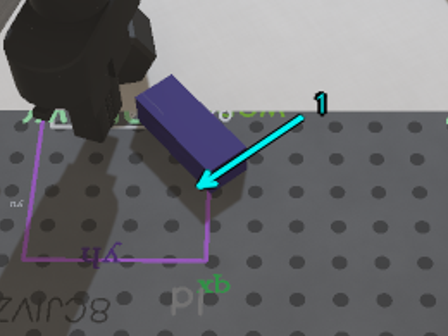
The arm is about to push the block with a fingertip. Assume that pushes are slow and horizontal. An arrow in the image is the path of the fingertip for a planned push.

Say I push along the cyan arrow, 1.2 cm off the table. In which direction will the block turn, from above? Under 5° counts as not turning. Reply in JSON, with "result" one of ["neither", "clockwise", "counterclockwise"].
{"result": "clockwise"}
